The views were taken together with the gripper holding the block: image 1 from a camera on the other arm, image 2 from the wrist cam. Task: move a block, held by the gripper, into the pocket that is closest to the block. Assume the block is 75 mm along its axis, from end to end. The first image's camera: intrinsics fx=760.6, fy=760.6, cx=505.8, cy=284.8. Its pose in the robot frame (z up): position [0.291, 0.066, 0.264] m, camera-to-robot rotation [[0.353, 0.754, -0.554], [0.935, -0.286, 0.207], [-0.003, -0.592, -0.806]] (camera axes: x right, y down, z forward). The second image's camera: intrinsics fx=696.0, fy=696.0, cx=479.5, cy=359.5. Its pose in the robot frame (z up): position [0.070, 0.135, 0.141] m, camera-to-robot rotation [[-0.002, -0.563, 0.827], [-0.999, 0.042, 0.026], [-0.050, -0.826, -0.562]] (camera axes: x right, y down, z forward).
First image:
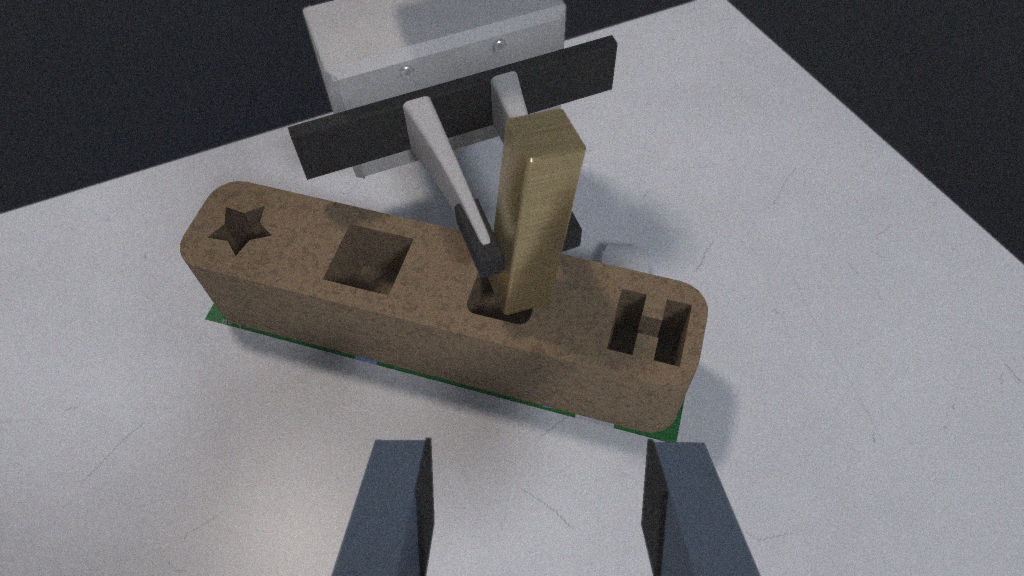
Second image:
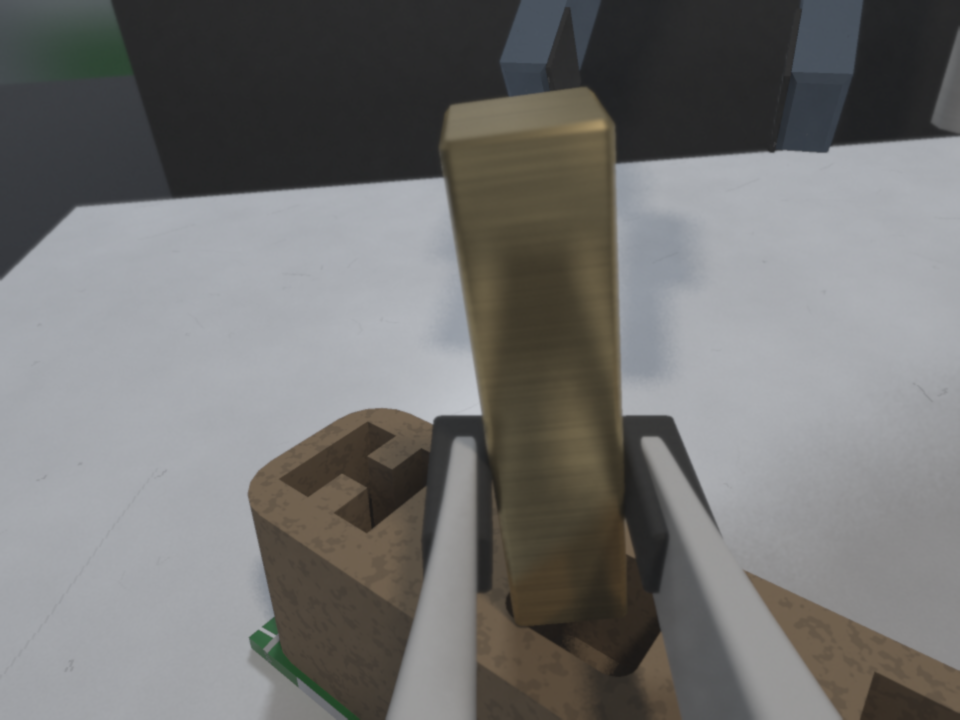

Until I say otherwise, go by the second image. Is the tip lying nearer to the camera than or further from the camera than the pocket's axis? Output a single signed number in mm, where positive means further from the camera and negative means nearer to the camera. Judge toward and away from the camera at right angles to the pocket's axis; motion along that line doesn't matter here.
1.4

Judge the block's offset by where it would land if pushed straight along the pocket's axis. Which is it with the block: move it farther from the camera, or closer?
Move it closer to the camera, 1.4 mm.

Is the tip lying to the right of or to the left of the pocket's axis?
Left

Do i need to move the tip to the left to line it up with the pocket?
No

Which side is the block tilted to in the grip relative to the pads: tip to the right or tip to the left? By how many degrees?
7.4° right

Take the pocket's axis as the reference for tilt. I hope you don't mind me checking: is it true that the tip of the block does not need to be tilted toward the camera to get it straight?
No

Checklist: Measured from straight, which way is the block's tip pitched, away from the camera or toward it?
The tip is pitched 2.9° away from the camera.

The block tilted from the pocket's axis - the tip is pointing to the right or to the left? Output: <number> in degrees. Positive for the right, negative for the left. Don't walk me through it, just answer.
7.0

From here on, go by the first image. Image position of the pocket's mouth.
[504, 291]

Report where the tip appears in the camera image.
[518, 290]

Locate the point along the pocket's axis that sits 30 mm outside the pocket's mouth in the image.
[502, 243]

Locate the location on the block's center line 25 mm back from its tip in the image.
[526, 246]

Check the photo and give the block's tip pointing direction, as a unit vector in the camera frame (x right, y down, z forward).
[-0.09, 0.58, 0.81]

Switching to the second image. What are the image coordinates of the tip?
[565, 579]

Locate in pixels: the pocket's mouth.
[594, 596]

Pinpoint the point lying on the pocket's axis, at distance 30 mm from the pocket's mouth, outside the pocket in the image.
[612, 450]

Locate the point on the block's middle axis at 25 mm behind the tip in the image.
[554, 464]

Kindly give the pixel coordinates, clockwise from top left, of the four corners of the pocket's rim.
[569, 525], [690, 586], [625, 687], [495, 607]

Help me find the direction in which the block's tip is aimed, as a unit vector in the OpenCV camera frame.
[0.13, 0.84, 0.52]

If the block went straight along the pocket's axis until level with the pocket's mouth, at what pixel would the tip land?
[565, 585]

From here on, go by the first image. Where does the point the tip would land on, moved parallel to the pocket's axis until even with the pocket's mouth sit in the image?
[518, 292]

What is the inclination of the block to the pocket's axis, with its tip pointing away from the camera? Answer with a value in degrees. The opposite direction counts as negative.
-3.8

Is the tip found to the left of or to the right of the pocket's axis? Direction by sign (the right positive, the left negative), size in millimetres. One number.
5.0

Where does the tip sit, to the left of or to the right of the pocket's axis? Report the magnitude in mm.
5.0 mm right

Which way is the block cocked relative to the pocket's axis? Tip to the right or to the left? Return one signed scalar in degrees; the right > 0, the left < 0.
-6.5

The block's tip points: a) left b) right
a
